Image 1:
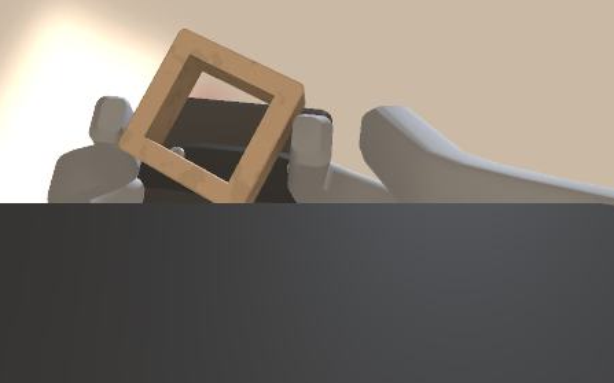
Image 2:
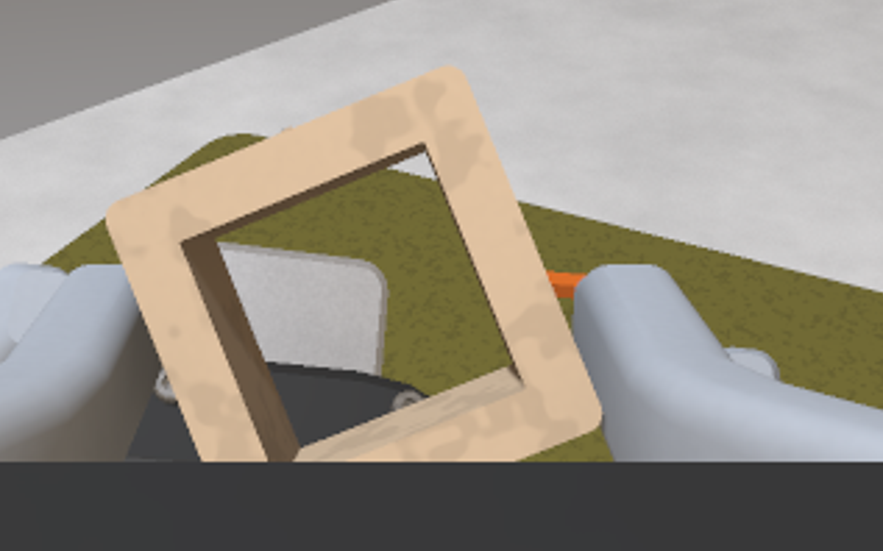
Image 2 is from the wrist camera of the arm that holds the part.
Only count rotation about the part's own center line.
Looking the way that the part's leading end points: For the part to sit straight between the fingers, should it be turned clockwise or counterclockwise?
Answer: clockwise
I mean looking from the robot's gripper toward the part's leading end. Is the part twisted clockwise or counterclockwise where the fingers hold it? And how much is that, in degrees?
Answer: 22.2 degrees counterclockwise
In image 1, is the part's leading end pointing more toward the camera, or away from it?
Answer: toward
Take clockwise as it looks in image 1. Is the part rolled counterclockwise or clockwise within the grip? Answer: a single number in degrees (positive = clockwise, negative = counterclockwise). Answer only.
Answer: 22.2
